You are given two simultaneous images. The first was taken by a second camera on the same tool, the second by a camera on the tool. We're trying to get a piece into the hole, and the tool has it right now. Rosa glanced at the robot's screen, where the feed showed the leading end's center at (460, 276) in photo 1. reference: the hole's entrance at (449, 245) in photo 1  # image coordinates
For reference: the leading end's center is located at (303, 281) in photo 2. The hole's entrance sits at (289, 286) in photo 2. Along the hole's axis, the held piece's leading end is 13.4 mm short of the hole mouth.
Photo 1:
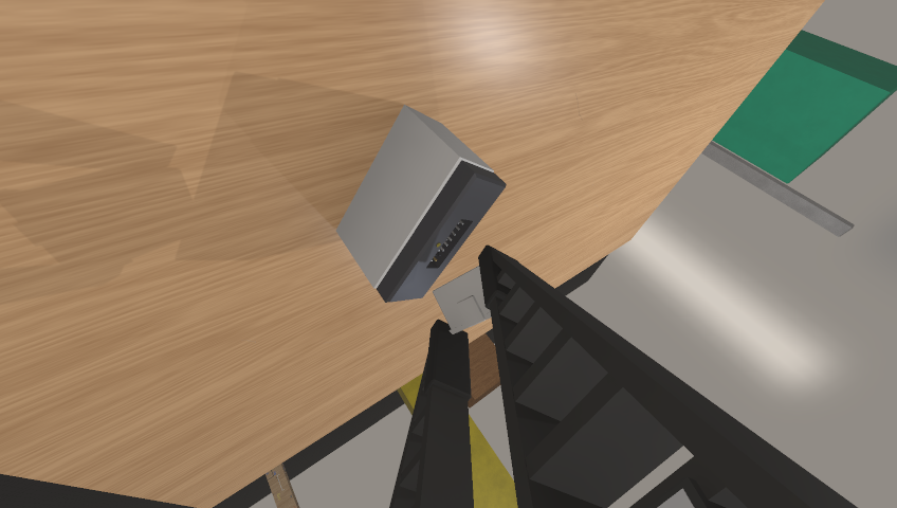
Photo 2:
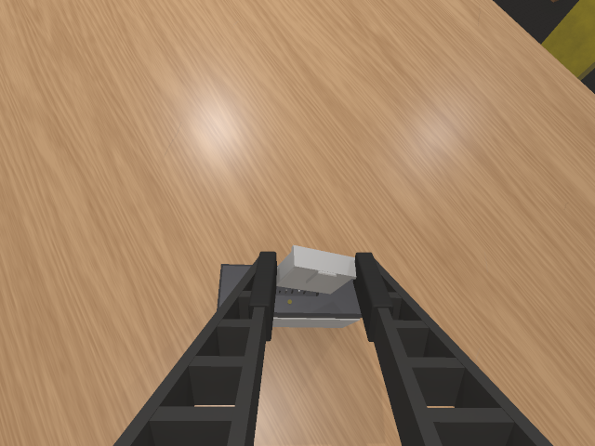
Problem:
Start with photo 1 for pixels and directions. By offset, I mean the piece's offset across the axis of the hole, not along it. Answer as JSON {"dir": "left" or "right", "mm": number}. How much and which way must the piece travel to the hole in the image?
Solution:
{"dir": "right", "mm": 4.7}
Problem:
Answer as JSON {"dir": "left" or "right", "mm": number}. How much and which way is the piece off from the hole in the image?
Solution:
{"dir": "left", "mm": 4.7}
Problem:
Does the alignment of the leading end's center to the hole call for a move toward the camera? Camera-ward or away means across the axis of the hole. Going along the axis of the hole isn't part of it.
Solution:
yes
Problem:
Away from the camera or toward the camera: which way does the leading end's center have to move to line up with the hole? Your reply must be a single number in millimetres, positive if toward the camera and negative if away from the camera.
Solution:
1.9
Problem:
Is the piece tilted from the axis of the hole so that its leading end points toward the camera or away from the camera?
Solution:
toward
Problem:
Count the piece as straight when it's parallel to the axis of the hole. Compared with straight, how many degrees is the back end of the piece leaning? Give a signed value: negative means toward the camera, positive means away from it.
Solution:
+21°
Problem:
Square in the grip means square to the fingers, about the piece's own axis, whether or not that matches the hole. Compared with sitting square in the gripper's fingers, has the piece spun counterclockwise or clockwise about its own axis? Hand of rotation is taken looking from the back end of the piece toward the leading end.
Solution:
counterclockwise
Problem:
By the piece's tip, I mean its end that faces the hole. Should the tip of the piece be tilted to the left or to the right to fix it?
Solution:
The tip should be tilted to the left.
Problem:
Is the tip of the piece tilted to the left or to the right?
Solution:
The tip is tilted to the right.
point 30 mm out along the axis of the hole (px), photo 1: (494, 297)
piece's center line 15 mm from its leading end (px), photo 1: (477, 309)
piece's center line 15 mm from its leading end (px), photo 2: (320, 266)
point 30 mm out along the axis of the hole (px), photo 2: (295, 270)
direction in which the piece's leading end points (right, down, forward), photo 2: [-0.45, 0.52, 0.73]
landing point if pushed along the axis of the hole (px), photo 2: (300, 287)
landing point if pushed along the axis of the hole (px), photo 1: (441, 253)
